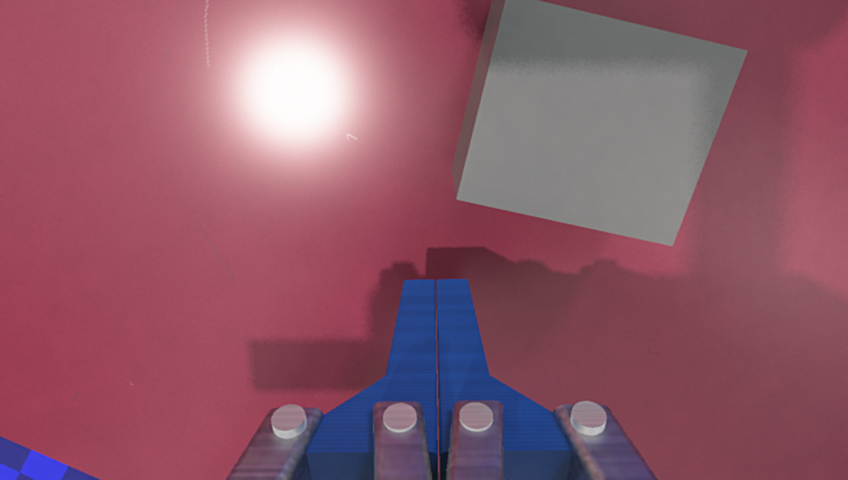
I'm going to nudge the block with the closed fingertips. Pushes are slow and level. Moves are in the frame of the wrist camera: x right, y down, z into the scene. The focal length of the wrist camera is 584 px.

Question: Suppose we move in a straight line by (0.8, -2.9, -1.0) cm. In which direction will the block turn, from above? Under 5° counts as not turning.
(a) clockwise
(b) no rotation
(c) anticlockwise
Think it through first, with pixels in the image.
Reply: The push goes from (436, 310) to (485, 155).
In the image, it goes mostly up.
The center of mass is at (577, 118).
The push's line passes left of the center of mass.
Pushing up, left of the center of mass, turns it clockwise.
Answer: a

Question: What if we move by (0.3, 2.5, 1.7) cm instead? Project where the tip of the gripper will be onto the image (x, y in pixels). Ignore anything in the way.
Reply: (449, 409)
